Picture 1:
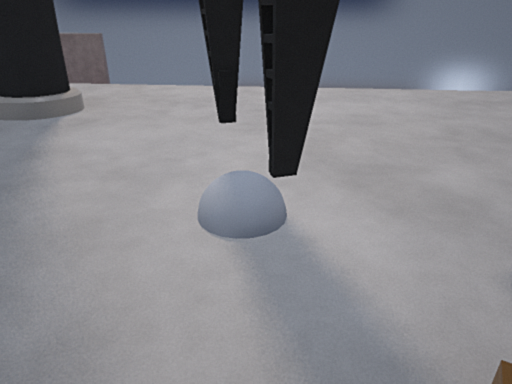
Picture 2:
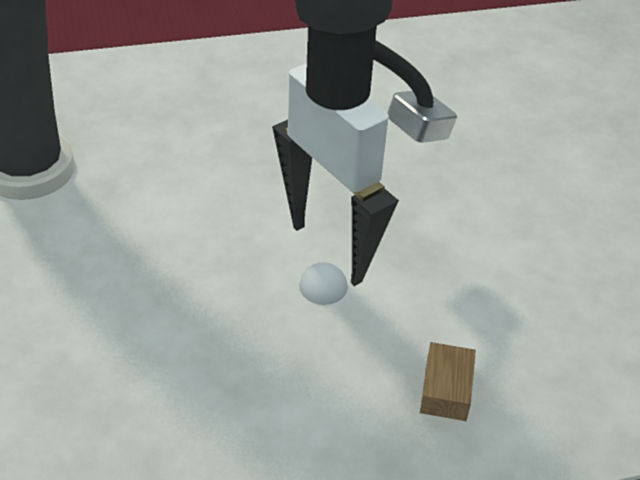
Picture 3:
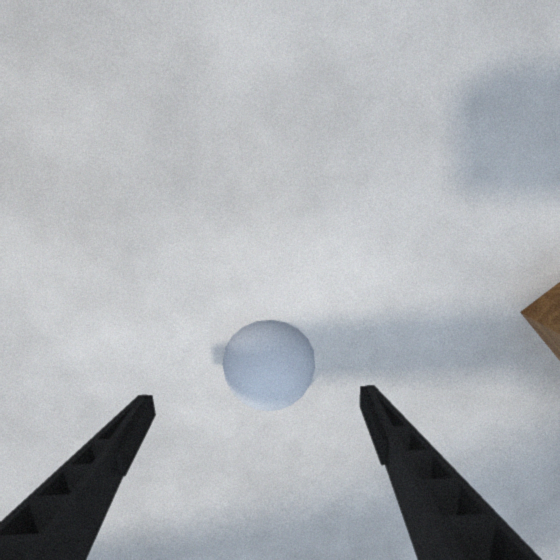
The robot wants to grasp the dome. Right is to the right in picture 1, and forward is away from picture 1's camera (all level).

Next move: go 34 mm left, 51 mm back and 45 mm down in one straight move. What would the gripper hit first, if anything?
The table
